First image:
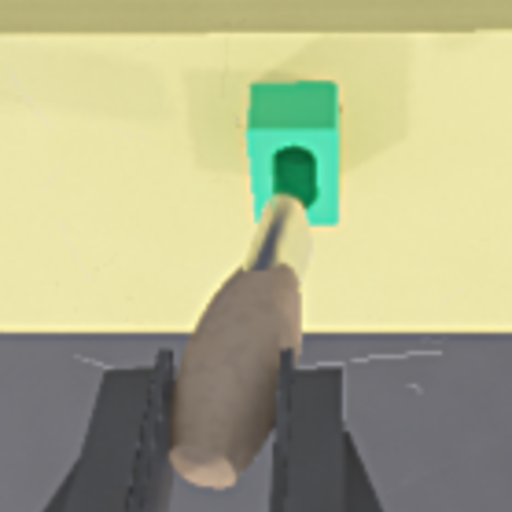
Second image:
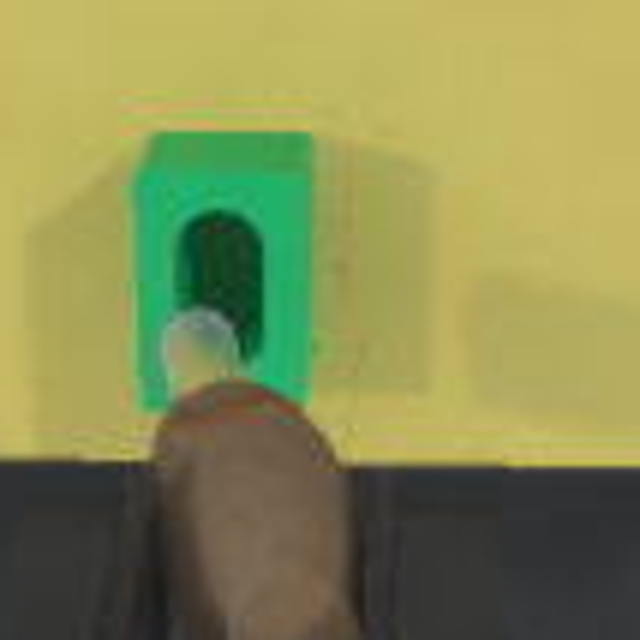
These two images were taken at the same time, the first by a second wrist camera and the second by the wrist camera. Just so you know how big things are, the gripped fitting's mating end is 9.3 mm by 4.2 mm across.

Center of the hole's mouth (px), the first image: x=294, y=179
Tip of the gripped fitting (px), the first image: x=290, y=225
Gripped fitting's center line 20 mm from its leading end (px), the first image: x=238, y=368
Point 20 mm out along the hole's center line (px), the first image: x=288, y=315
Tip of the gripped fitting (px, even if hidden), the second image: x=206, y=382
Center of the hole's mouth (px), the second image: x=220, y=294
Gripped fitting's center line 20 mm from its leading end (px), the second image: x=257, y=535
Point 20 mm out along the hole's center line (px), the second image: x=184, y=429
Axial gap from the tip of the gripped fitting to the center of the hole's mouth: 9.0 mm
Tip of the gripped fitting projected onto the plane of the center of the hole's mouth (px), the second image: x=221, y=324
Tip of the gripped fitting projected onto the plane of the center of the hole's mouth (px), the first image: x=293, y=167

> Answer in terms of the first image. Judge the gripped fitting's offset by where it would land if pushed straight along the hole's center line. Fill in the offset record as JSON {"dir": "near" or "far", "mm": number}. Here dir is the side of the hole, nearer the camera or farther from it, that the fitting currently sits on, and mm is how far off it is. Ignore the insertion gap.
{"dir": "near", "mm": 1.9}

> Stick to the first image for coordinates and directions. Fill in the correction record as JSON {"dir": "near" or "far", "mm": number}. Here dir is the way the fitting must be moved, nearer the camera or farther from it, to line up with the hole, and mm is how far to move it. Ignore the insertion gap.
{"dir": "far", "mm": 1.9}

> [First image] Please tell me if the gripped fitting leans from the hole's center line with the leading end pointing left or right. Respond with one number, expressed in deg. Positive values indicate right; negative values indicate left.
12.8

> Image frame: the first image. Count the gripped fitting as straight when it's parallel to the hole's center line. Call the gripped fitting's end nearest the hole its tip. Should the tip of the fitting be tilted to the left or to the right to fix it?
The tip should be tilted to the left.

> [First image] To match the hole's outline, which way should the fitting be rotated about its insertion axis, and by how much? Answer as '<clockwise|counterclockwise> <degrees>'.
clockwise 10.6

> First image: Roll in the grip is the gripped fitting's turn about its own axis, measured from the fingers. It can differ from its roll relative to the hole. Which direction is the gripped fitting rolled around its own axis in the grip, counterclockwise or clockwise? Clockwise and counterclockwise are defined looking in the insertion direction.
Counterclockwise
